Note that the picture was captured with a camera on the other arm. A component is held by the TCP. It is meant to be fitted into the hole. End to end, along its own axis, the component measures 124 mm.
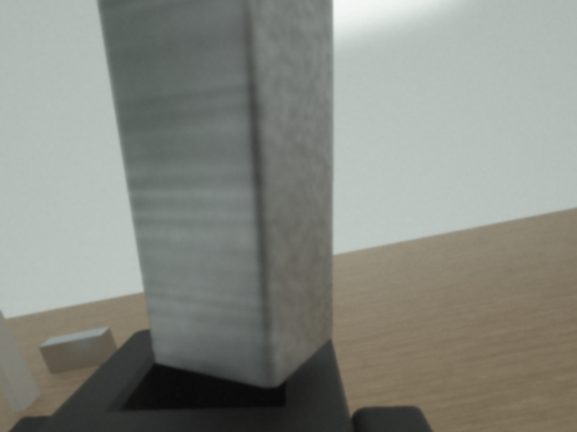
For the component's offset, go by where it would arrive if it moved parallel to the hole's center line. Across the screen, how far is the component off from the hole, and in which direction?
4.0 mm to the right
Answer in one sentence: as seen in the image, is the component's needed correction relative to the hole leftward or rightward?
Its needed correction is leftward.
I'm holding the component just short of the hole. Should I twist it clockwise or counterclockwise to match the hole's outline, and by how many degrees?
Counterclockwise, 27 degrees.
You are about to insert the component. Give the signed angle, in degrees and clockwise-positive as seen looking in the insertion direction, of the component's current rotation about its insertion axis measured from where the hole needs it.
+27°
